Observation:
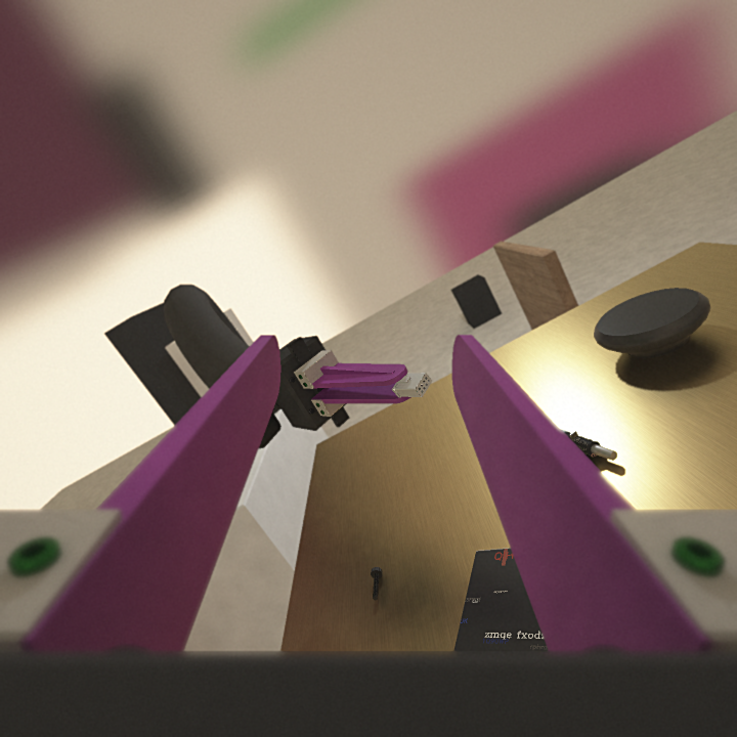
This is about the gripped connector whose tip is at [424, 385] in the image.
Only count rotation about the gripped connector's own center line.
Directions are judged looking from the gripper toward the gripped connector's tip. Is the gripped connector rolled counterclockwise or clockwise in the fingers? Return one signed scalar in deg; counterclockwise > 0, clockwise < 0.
-13

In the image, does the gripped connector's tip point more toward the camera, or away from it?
toward

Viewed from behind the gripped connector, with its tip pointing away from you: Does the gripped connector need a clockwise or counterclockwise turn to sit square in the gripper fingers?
counterclockwise
